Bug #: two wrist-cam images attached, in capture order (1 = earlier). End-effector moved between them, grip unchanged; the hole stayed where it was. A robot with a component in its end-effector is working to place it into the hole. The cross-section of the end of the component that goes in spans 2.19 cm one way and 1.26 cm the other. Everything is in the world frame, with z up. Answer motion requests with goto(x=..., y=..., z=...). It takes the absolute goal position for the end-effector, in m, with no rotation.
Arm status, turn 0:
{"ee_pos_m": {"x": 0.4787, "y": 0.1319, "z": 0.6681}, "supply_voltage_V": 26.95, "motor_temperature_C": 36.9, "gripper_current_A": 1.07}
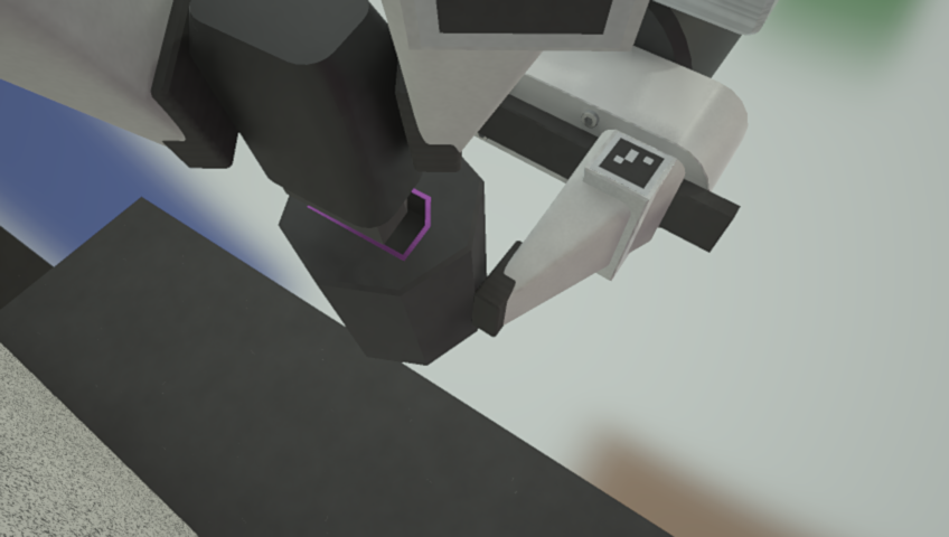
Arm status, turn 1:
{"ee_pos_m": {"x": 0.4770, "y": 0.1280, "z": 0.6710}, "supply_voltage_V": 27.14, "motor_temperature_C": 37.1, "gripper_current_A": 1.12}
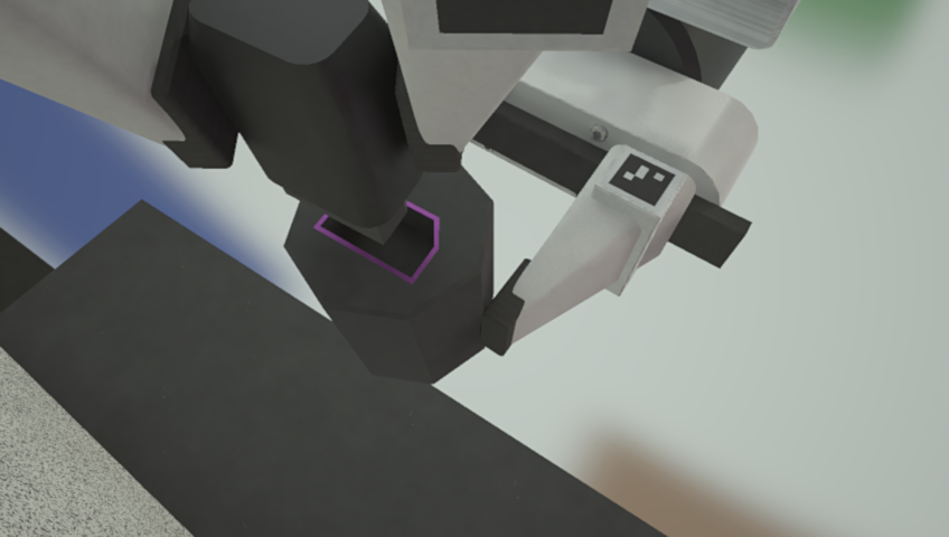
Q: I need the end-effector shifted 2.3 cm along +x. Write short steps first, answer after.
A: Now at {"x": 0.4770, "y": 0.1280, "z": 0.6710}
Move by {"x": 0.0230, "y": 0.0000, "z": 0.0000}
x: 0.4770 + 0.0230 = 0.5000
y: 0.1280 + 0.0000 = 0.1280
z: 0.6710 + 0.0000 = 0.6710
=> goto(x=0.5000, y=0.1280, z=0.6710)
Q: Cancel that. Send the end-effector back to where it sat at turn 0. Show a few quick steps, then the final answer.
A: Now at {"x": 0.4770, "y": 0.1280, "z": 0.6710}
Move by {"x": 0.0017, "y": 0.0039, "z": -0.0029}
x: 0.4770 + 0.0017 = 0.4787
y: 0.1280 + 0.0039 = 0.1319
z: 0.6710 - 0.0029 = 0.6681
=> goto(x=0.4787, y=0.1319, z=0.6681)
